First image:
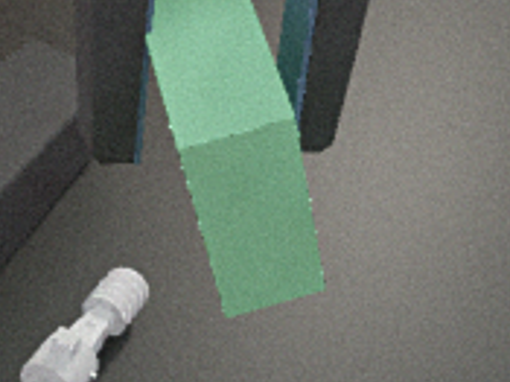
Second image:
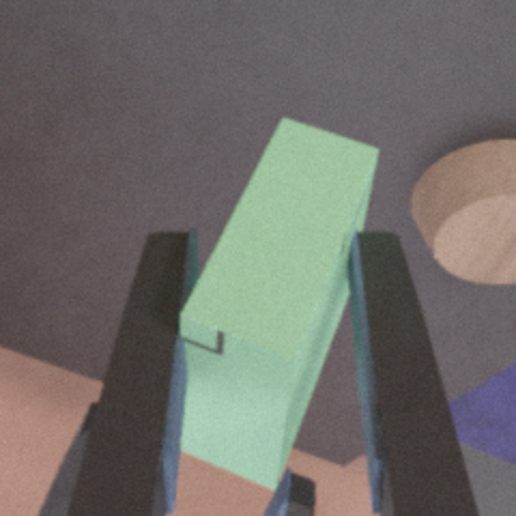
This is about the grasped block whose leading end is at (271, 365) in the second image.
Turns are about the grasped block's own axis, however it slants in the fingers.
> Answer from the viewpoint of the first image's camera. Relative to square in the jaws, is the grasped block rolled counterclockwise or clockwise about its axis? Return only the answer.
counterclockwise
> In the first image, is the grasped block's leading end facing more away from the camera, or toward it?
toward
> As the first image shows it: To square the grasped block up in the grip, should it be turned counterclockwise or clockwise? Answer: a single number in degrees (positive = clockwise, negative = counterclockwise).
21
